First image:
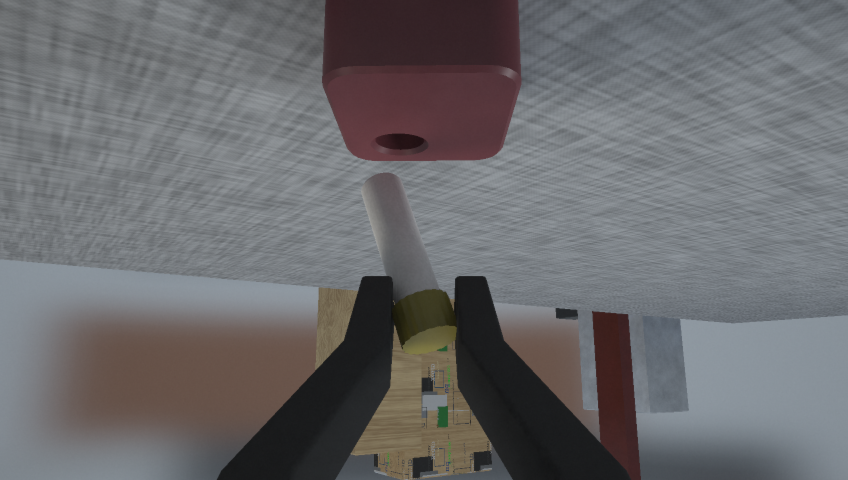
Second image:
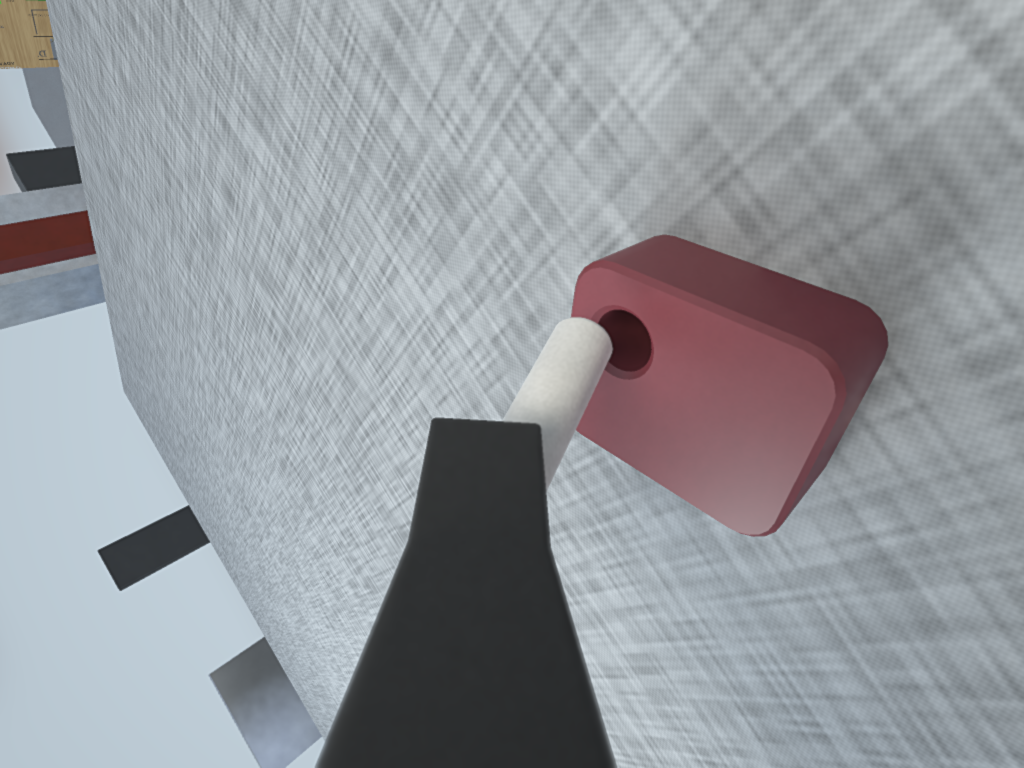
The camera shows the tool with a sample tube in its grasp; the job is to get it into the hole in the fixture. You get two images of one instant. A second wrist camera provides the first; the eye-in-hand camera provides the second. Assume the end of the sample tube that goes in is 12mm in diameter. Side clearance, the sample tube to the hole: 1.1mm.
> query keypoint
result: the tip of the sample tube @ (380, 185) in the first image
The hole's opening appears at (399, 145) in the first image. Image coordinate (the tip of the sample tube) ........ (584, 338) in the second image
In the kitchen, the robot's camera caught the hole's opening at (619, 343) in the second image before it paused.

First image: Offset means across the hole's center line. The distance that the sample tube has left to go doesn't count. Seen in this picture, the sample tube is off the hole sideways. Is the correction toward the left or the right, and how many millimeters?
Toward the right, 5 mm
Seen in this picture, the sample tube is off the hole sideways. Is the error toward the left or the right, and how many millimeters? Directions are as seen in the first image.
Toward the left, 5 mm
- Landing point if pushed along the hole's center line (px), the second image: (619, 319)
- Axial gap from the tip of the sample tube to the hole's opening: 12 mm
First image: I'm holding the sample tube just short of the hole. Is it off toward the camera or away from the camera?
It's off away from the camera.
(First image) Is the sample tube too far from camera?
Yes
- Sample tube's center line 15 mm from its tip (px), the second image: (555, 394)
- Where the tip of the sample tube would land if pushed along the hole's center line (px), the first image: (381, 146)
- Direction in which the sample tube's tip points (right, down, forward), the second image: [0.42, -0.72, 0.54]
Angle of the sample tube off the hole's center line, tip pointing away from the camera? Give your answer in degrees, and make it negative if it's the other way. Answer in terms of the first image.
20
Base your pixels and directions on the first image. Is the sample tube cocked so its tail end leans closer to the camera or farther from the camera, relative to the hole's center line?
Closer
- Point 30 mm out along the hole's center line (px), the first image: (398, 246)
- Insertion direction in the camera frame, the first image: [0.00, -0.98, 0.22]
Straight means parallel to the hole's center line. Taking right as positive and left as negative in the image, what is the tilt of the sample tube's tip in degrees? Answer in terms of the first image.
-15°
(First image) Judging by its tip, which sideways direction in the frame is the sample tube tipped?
Left
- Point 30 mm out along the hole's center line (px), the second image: (522, 400)
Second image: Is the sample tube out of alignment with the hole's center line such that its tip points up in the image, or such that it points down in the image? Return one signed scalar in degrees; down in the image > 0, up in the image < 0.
-25
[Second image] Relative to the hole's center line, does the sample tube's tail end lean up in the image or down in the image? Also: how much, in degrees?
25 degrees down
